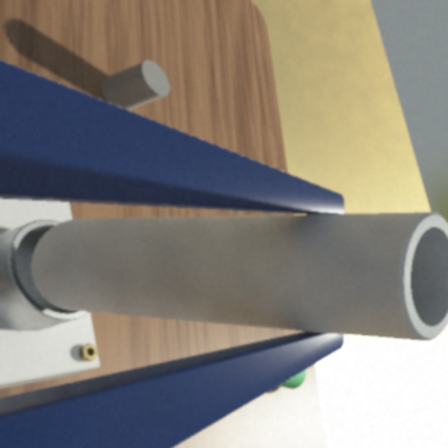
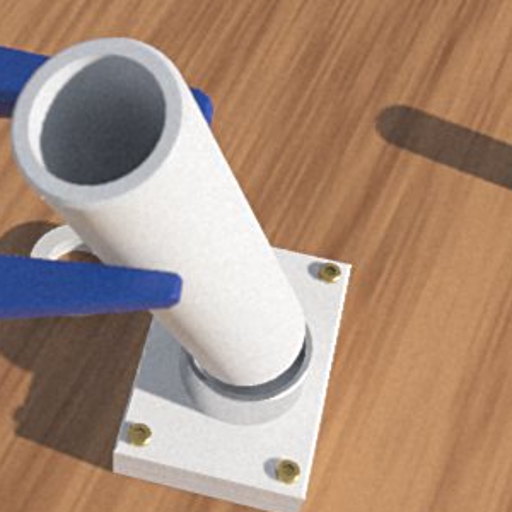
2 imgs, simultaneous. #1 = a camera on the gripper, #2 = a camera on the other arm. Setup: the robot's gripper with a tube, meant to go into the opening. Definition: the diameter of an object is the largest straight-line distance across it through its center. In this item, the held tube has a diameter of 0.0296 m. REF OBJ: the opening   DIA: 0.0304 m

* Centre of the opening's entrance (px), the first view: (60,269)
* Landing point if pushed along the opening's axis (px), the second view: (243,345)
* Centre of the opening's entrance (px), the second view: (247,342)
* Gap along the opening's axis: 9.0 mm
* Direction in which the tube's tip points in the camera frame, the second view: [0.25, 0.30, 0.92]
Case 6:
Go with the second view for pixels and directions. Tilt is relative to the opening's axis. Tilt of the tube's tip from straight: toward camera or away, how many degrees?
Away, 17°
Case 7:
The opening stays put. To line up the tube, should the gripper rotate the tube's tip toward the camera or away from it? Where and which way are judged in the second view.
Rotate the tip 17° toward the camera.
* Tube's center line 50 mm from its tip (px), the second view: (204,269)
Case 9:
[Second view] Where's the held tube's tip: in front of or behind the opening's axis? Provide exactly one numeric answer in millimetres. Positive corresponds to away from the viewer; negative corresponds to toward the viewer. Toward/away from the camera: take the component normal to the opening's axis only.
-1.1
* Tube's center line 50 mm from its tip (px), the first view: (191,268)
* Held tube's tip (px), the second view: (246,328)
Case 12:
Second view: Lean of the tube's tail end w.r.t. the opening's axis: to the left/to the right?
Left
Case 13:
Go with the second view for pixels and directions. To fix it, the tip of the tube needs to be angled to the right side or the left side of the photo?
It needs to be angled to the left side.
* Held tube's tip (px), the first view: (81,264)
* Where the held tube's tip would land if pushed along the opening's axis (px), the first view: (58,272)
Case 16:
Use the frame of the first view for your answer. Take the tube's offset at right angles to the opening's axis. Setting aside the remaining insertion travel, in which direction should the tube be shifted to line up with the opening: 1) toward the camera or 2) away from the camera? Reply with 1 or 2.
2
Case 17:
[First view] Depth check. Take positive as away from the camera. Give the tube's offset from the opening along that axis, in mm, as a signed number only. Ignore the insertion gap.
-1.3
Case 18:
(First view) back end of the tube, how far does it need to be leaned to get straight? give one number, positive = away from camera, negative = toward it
+18°
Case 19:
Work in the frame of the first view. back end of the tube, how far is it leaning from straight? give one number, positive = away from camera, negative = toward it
-18°
